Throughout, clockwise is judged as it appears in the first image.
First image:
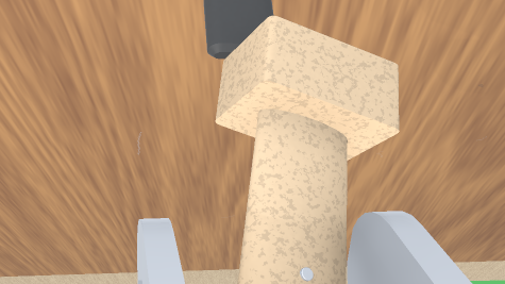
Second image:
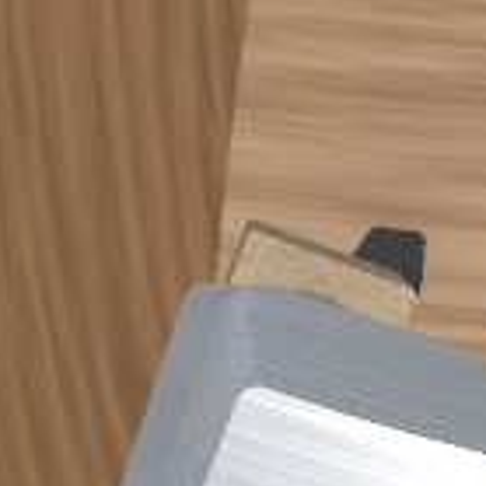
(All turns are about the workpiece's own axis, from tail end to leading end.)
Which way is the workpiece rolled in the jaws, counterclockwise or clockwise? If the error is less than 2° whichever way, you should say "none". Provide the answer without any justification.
clockwise
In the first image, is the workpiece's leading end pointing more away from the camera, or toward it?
away
